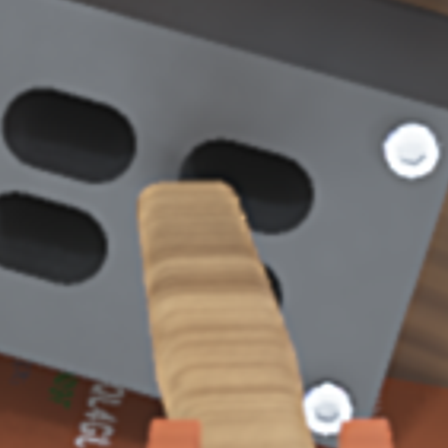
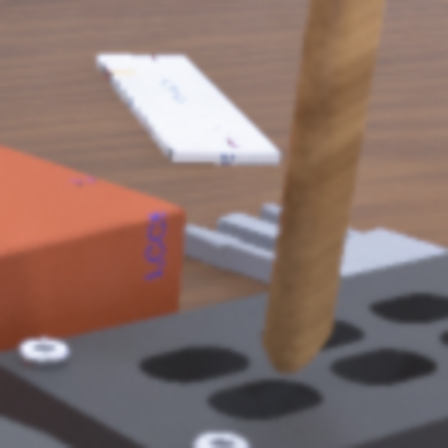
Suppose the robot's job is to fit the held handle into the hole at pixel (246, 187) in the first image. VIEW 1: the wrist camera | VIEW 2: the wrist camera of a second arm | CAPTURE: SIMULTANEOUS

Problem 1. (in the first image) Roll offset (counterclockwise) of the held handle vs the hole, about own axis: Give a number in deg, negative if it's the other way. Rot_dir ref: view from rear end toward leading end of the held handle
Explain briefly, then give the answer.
Across its leading end, its midline runs from [155, 199] to [215, 198]
Matched to the hole, that would run from [156, 191] to [214, 205]
So it's rolled about 15° counterclockwise
Answer: 15
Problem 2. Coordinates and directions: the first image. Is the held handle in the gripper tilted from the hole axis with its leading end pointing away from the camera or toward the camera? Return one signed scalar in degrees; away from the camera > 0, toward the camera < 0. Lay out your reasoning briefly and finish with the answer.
Leading end at [185, 198]
50 mm back along its center line: [222, 349]
If it were straight, that would be at [120, 424]
The difference has a component of 89.0 px toward the camera
At about 10.54 px/mm, that's 89.0 / 10.54 = 8.4 mm
Its rear end leans asin(8.4 / 50) = 10° that way, so its leading end points away from the camera
Answer: 10
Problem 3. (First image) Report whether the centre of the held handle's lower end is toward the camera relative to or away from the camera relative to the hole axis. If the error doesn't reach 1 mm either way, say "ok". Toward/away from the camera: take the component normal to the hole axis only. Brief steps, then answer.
The first image: leading end at [185, 198], hole at [246, 187]
The second image: leading end at [293, 361], hole at [265, 399]
Let g be the gap along the axis, d the offset away from the first image's camera, and s the offset to the right in the first image
s ≈ -6.6 mm
In the first image it looks 2.6 mm out along the axis: 0.38 g + 0.92 d + 0.04 s = 2.6
In the second image it looks 5.2 mm out along the axis: 0.92 g + 0.26 d - 0.28 s = 5.2
Solving: g = 3.1 mm, d = 1.8 mm
Answer: Away
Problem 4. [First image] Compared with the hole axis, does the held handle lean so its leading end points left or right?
Left
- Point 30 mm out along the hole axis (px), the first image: [224, 301]
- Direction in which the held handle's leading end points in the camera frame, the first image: [-0.12, -0.11, 0.99]
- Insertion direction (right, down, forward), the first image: [0.06, -0.24, 0.97]
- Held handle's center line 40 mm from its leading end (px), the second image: [335, 78]
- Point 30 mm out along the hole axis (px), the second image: [288, 169]
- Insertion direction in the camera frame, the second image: [-0.06, 0.93, 0.37]
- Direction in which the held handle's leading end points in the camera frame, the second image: [-0.06, 0.82, 0.56]
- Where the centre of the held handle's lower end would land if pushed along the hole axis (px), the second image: [290, 383]
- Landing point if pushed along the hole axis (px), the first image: [188, 188]
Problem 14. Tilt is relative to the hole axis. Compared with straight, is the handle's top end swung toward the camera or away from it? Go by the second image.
The top end is swung toward the camera.
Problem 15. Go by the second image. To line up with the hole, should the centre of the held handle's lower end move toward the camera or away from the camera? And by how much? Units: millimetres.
Toward, 6.2 mm
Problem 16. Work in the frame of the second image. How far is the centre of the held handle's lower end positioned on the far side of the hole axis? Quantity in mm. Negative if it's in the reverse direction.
6.2
